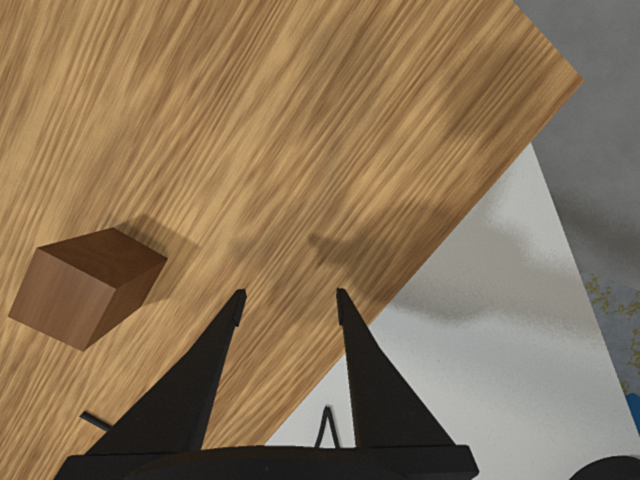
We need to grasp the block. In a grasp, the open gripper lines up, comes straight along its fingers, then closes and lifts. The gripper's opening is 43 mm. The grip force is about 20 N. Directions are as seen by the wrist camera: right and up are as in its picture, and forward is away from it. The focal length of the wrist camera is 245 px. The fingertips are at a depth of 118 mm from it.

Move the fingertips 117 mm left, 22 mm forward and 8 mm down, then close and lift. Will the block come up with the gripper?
No.

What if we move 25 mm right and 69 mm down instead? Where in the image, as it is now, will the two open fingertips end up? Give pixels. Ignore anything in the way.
(299, 436) and (388, 434)

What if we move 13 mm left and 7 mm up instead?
(220, 278) and (310, 277)

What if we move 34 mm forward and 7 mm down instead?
(263, 292) and (332, 291)

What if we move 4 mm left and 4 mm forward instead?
(240, 290) and (327, 290)
